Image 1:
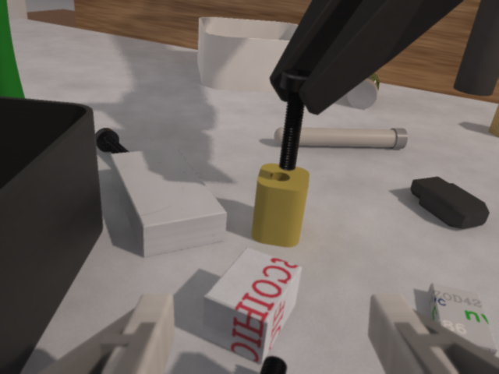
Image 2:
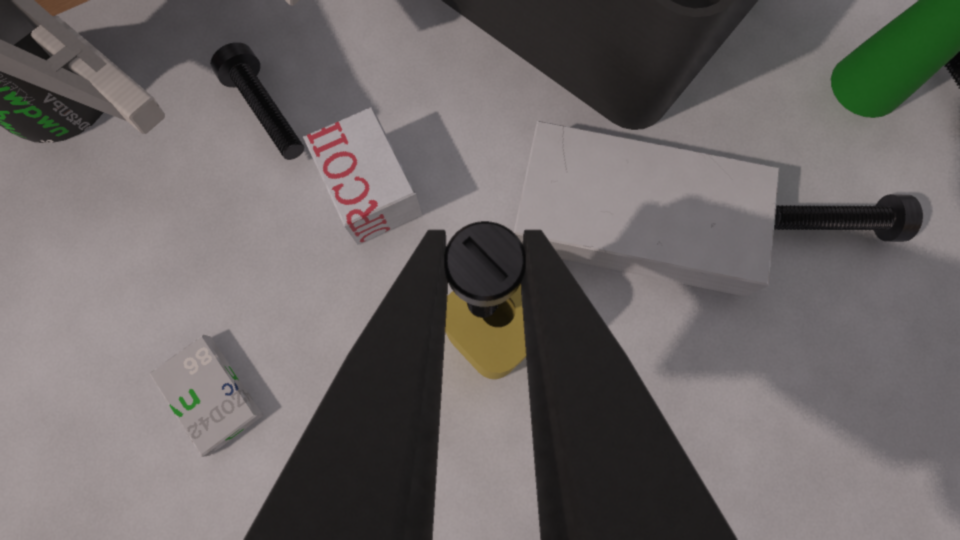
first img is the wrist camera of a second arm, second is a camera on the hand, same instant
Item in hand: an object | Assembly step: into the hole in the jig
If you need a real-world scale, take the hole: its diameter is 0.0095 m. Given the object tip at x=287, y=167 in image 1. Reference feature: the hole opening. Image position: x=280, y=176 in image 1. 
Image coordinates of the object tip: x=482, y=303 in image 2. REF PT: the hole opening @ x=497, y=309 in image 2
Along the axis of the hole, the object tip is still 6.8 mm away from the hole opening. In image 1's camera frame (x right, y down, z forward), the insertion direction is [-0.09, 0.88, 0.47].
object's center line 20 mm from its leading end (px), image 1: x=292, y=126
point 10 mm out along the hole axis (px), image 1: x=282, y=157
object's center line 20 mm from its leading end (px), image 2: x=483, y=286
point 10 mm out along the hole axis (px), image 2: x=499, y=303
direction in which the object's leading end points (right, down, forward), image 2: [-0.01, 0.24, 0.97]
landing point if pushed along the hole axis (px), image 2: x=482, y=307
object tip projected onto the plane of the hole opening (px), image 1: x=285, y=180

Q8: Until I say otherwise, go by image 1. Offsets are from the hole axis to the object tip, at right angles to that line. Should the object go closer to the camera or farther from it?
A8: Farther

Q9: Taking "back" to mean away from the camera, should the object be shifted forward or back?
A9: back

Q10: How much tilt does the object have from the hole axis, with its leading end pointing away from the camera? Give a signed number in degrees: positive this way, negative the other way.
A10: 0

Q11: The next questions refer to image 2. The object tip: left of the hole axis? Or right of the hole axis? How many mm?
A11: 4.2 mm left

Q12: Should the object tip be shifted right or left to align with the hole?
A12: right
